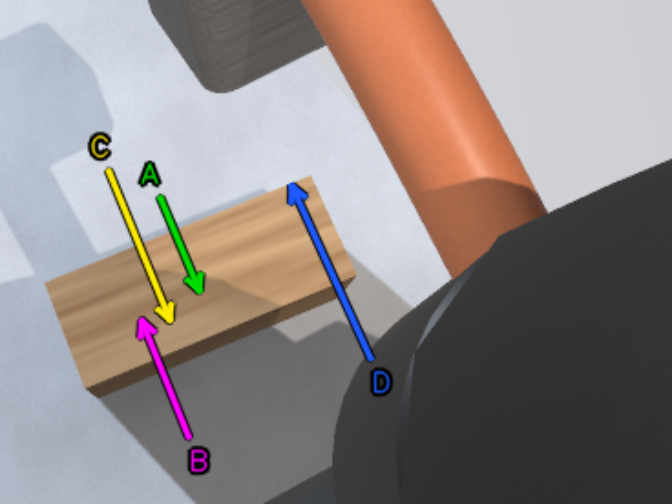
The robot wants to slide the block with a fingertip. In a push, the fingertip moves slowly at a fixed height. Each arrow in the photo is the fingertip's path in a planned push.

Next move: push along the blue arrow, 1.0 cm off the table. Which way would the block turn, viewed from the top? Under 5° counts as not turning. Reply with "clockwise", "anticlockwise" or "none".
anticlockwise

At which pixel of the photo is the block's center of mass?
[200, 290]

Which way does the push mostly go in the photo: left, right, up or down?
up

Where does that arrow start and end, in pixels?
From [370, 358] to [292, 186]
